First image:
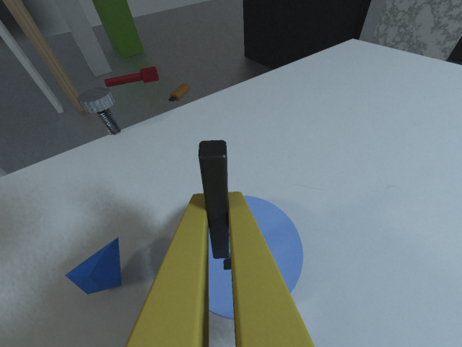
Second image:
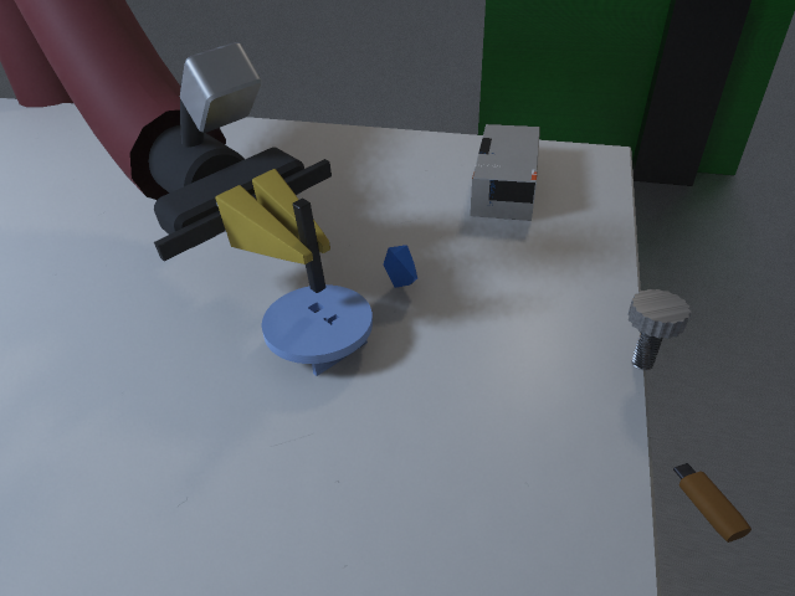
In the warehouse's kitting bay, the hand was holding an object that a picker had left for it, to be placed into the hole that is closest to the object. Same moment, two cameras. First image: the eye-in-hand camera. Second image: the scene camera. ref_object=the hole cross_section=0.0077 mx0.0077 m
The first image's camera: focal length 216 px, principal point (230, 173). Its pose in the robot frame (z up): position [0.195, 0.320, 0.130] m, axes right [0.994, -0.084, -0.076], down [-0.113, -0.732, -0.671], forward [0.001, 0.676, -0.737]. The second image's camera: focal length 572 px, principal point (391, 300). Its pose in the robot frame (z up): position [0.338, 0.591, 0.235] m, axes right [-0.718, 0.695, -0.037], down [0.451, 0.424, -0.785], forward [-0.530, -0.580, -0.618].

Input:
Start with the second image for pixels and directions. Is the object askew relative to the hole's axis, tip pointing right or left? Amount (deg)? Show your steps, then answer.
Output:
Tip at (318, 288)
50 mm back along its center line: (304, 218)
If it were straight, that would be at (307, 214)
The difference has a component of 3.6 px left
At about 1.89 px/mm, that's 3.6 / 1.89 = 1.9 mm
Its upper end leans asin(1.9 / 50) = 2° that way, so its tip points right
Answer: 2° right
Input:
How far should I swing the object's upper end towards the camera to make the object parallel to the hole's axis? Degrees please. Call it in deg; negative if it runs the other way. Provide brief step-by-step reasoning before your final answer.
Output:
If it were straight, the object would be seen about 54° from end-on
It's seen about 49° from end-on
Its upper end leans 54 - 49 = 5° towards the camera, so its tip points away from the camera
Answer: -5
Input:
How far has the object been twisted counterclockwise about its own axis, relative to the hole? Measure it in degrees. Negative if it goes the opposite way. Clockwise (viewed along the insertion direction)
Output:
-1
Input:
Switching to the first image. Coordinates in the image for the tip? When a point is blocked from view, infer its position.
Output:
(221, 250)
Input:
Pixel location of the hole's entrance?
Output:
(230, 261)
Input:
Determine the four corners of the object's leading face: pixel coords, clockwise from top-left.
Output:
(213, 244), (227, 243), (228, 257), (213, 258)
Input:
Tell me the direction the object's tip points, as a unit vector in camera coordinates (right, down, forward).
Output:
[0.00, 0.71, 0.70]
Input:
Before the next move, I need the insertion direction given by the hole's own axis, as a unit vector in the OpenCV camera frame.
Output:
[0.08, 0.67, 0.74]
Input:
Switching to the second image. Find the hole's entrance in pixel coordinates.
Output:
(316, 307)
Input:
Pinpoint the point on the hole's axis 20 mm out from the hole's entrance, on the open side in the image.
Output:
(312, 280)
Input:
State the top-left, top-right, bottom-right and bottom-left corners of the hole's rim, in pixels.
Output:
(307, 307), (317, 301), (325, 307), (315, 313)
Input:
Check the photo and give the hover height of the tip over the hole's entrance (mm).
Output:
12.8
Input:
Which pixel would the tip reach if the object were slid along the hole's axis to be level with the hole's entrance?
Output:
(320, 305)
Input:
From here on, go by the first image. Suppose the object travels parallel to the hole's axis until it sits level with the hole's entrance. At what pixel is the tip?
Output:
(223, 261)
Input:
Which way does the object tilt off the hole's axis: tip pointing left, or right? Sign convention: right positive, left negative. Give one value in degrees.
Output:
-5
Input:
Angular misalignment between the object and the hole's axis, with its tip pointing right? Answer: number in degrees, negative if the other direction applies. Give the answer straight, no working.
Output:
-5
